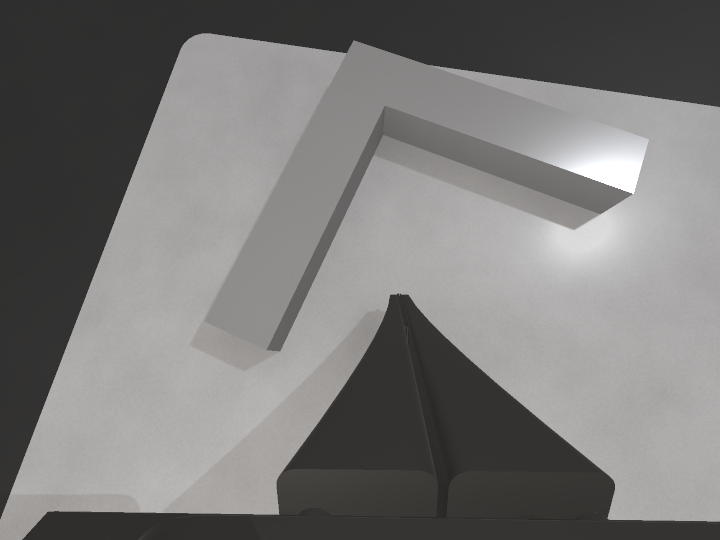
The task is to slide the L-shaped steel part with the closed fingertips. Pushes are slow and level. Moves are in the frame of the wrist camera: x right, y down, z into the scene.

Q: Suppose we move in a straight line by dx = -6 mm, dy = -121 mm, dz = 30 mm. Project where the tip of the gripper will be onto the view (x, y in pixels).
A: [376, 26]

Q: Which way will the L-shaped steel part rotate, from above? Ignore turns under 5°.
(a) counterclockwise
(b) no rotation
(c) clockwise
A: b
